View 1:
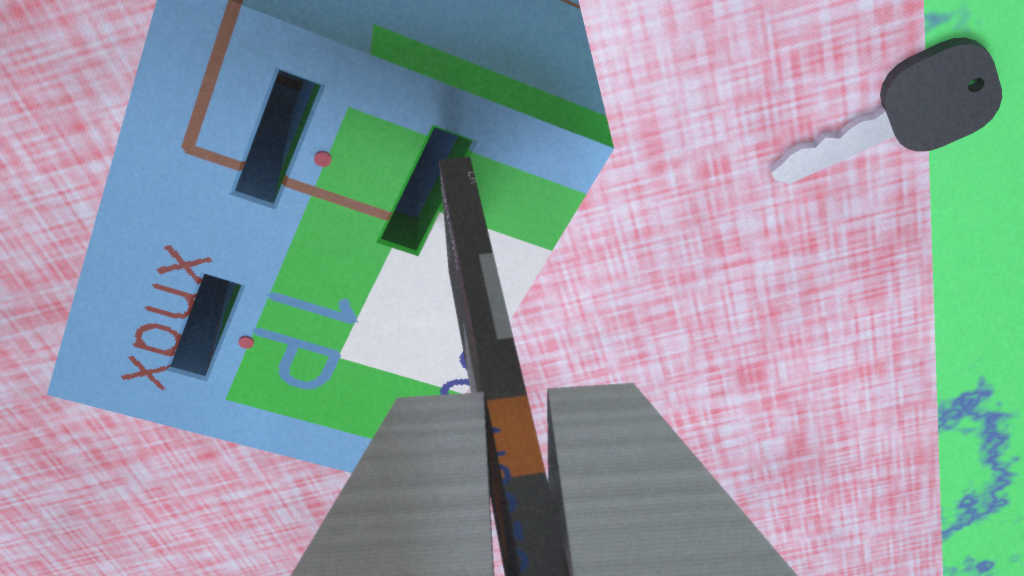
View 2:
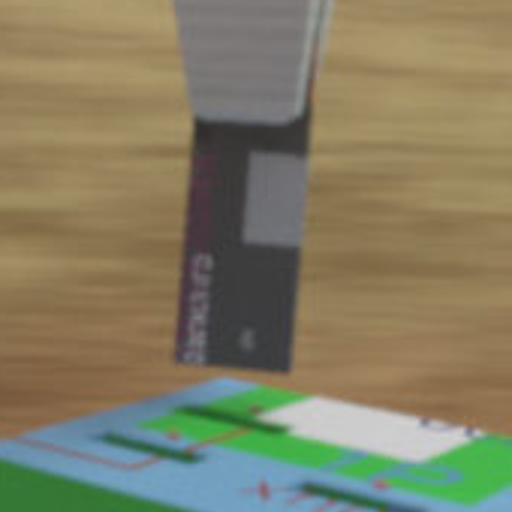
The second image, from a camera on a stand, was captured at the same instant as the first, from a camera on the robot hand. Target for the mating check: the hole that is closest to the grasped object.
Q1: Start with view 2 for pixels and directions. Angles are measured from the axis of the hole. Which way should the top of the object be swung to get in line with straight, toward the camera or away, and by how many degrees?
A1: Toward the camera, 6°

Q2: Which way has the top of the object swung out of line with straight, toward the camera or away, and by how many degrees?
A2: Away from the camera, 6°

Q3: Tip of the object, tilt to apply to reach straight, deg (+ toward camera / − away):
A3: -6°

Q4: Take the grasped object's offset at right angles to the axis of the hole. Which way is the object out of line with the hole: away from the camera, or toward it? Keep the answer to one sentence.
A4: It is out of line away from the camera.

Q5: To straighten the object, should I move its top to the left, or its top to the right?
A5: Top to the left

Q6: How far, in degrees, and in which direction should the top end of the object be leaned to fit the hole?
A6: 2° to the left

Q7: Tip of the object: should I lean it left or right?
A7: Right.
